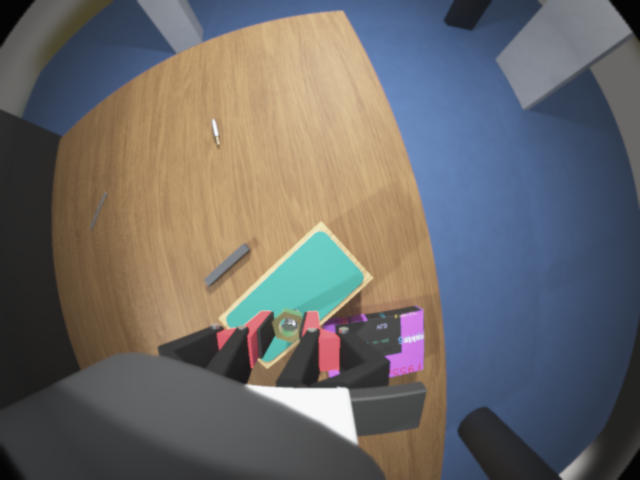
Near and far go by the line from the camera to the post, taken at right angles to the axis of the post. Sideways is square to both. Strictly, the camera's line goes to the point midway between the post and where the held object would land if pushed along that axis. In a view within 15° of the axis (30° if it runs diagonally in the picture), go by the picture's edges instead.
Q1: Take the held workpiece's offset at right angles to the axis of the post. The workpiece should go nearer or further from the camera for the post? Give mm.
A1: Further, 9.0 mm.
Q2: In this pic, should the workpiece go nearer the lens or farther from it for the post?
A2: Farther
